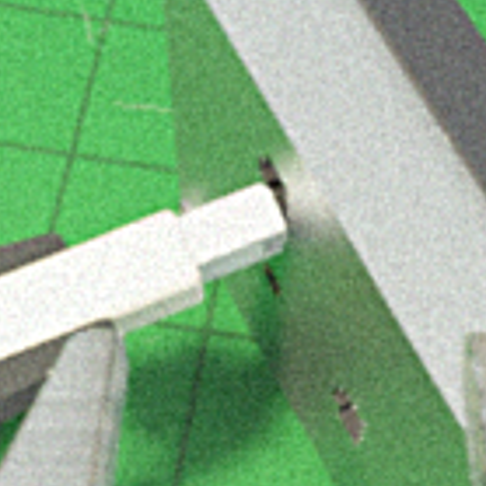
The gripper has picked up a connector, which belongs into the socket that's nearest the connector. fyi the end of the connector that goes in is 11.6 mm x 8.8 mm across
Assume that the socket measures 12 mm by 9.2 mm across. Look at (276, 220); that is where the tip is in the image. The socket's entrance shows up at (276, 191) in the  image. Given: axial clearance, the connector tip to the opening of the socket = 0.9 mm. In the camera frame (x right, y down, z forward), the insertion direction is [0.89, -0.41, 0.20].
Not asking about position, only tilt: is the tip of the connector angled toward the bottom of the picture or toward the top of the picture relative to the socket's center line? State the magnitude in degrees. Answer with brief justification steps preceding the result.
Tip at (276, 220)
30 mm back along its center line: (98, 292)
If it were straight, that would be at (100, 296)
The difference has a component of 3.9 px toward the top of the picture
At about 6.57 px/mm, that's 3.9 / 6.57 = 0.6 mm
Its rear end leans asin(0.6 / 30) = 1° that way, so its tip points toward the bottom of the picture
So: Down, 1 degree

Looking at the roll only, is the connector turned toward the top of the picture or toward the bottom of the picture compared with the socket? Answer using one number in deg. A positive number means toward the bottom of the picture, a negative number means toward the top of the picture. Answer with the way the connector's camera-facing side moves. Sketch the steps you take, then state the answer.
Across its tip, its midline runs from (265, 195) to (287, 244)
Matched to the socket, that would run from (265, 197) to (287, 243)
So it's rolled about 10° toward the bottom of the picture
So: +10
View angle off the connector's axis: 82 degrees
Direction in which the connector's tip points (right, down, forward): [0.92, -0.39, 0.10]
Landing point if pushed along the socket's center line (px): (281, 218)
